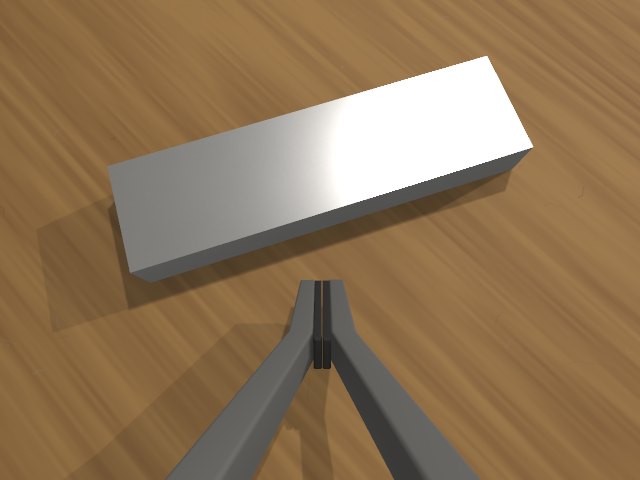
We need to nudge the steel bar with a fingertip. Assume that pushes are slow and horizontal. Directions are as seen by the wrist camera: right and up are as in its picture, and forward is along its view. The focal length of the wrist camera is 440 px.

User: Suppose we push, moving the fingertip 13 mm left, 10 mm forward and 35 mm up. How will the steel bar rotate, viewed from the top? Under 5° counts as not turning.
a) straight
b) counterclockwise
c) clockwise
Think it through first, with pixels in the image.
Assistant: The push goes from (322, 293) to (281, 180).
In the image, it goes mostly up.
The center of mass is at (321, 167).
The push's line passes left of the center of mass.
Pushing up, left of the center of mass, turns it clockwise.
Answer: c
